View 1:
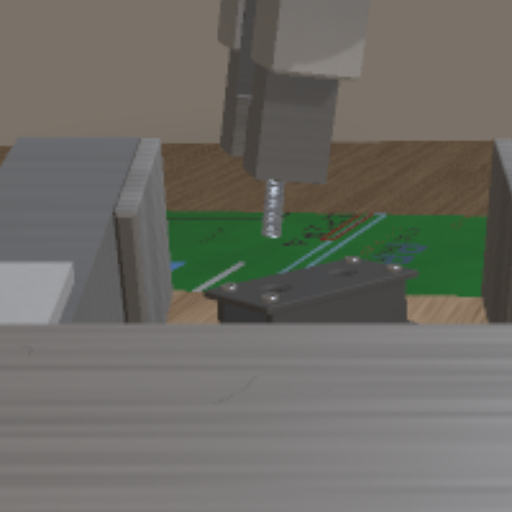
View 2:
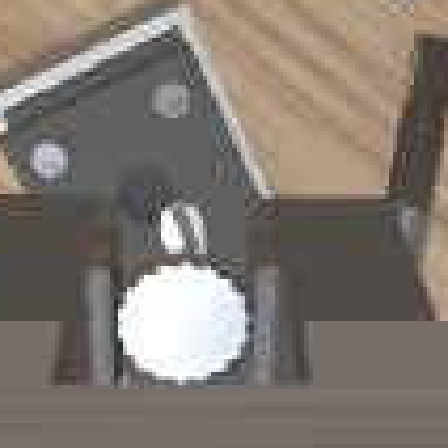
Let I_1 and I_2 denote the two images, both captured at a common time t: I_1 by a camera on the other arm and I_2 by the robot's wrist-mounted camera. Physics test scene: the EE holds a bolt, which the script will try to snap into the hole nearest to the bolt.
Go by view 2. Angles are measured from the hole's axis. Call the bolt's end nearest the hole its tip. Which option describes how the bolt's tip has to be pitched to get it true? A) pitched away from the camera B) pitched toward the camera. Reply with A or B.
A

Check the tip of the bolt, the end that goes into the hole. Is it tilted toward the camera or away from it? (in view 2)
Toward the camera

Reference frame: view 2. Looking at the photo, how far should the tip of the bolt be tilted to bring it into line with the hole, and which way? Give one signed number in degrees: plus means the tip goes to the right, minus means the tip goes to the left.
-7°

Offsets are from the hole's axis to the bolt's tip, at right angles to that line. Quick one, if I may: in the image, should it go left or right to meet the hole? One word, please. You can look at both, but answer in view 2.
left

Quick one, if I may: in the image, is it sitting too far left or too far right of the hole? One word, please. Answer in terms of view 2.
right

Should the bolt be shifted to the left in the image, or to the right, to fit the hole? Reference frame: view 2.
It should be shifted to the left.
